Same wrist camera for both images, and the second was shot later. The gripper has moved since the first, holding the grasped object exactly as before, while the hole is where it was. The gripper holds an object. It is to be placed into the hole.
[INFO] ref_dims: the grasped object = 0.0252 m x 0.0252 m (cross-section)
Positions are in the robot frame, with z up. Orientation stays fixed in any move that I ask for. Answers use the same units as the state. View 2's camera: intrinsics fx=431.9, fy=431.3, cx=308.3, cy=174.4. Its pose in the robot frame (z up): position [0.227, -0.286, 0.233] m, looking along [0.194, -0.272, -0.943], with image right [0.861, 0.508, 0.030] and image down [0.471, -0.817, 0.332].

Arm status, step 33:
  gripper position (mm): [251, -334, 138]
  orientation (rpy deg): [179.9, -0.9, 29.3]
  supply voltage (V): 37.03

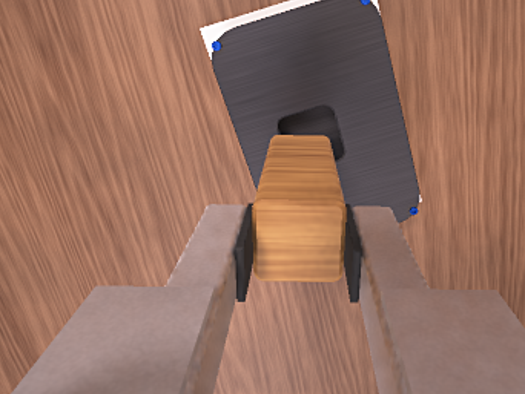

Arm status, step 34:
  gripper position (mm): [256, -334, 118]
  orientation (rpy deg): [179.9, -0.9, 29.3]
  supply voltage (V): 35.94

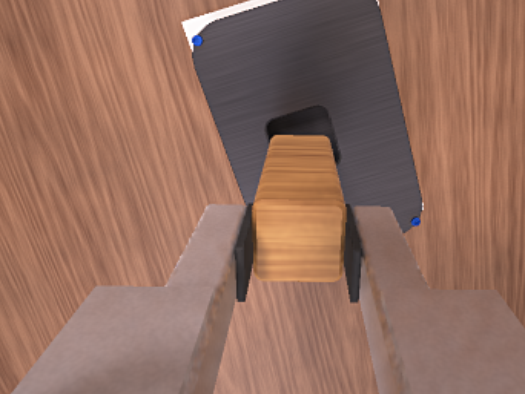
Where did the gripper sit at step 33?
[251, -334, 138]
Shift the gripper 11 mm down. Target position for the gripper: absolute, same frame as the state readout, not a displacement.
[256, -334, 107]
